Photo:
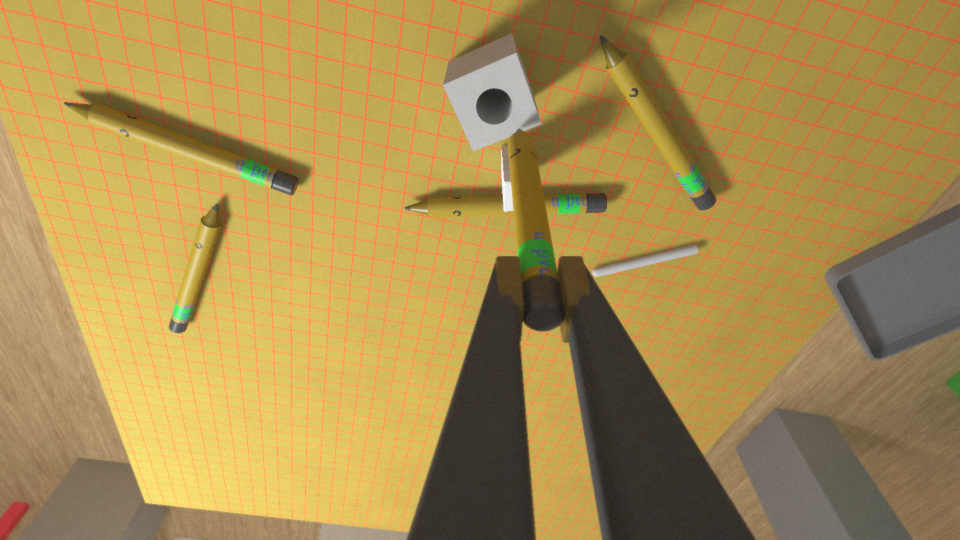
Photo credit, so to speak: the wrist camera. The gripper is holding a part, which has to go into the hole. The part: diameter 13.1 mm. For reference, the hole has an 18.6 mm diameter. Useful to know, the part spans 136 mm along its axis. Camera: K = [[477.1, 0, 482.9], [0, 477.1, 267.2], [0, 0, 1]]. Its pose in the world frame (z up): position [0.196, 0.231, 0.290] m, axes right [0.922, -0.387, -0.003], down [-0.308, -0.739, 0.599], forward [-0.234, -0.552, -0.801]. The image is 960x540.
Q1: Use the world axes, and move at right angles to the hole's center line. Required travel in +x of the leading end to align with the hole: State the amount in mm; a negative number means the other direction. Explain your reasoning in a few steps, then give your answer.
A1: Move right ≈ -11.5 mm, along [0.96, -0.26, 0.00]
Move away from the camera ≈ -12.9 mm, along [-0.26, -0.96, 0.00]
x: -11.5 × 0.96 + -12.9 × -0.26 = -7.7 mm
So: -7.7

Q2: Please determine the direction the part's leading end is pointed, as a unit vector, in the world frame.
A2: [0.02, 0.06, -1.00]

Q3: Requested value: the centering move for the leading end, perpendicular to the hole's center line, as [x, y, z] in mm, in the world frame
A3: [-7.7, 15.5, 0.0]

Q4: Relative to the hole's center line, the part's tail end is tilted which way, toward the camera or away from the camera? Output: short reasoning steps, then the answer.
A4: Leading end at (518, 129)
50 mm back along its center line: (525, 177)
If it were straight, that would be at (525, 171)
The difference has a component of 6.7 px away from the camera
At about 2.07 px/mm, that's 6.7 / 2.07 = 3.2 mm
Its tail end leans asin(3.2 / 50) = 4° that way, so its leading end points toward the camera
So: away

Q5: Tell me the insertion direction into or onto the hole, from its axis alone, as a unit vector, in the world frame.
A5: [0.00, 0.00, -1.00]

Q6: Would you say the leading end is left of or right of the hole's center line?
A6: right

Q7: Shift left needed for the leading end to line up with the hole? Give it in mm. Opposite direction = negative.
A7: +11.5

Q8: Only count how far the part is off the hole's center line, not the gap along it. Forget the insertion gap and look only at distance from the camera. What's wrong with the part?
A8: Too far from the camera.

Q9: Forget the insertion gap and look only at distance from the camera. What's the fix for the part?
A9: Move it toward the camera.

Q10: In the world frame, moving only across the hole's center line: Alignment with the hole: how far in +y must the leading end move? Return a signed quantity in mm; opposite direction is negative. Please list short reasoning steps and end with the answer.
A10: Move right ≈ -11.5 mm, along [0.96, -0.26, 0.00]
Move away from the camera ≈ -12.9 mm, along [-0.26, -0.96, 0.00]
y: -11.5 × -0.26 + -12.9 × -0.96 = 15.4 mm
So: +15.4
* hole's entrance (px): (494, 106)
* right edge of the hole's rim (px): (512, 104)
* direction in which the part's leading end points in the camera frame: [0.00, -0.65, 0.76]
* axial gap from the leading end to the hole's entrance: 1.4 mm
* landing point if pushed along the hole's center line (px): (518, 128)
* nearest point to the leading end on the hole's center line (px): (494, 107)
